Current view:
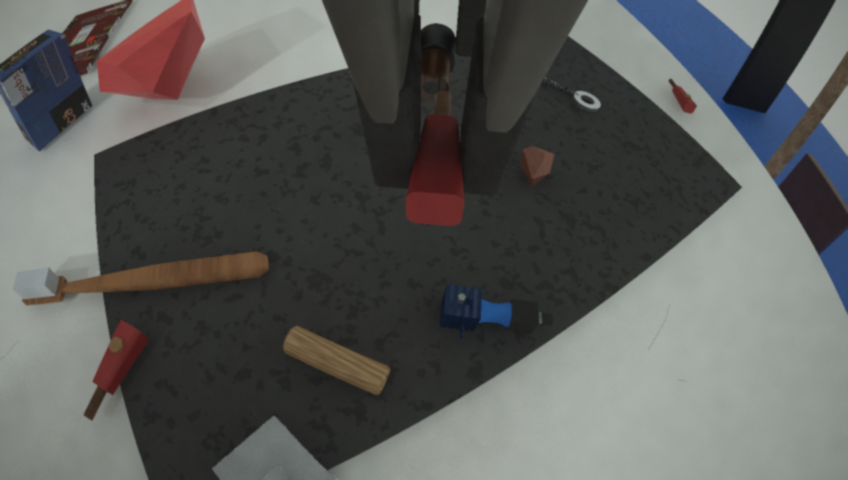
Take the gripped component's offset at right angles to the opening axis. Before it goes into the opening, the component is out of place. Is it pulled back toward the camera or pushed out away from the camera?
Pushed out
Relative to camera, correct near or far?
Near
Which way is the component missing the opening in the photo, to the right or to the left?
It's missing it to the right.
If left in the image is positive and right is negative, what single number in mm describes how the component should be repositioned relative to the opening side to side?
+3.4 mm
